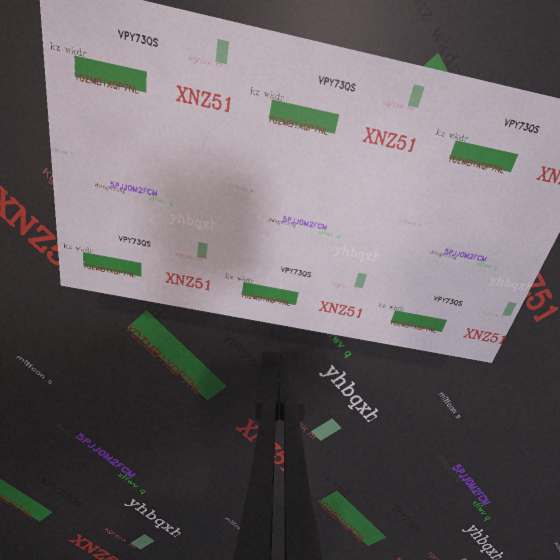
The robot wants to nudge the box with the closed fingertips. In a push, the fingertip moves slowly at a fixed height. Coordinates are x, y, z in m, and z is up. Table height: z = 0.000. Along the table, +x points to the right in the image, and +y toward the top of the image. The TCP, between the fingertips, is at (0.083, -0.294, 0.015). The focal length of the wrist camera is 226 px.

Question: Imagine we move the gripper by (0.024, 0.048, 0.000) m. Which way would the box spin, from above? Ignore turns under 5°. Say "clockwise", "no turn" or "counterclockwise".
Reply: counterclockwise

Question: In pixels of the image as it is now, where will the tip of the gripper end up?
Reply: (335, 263)
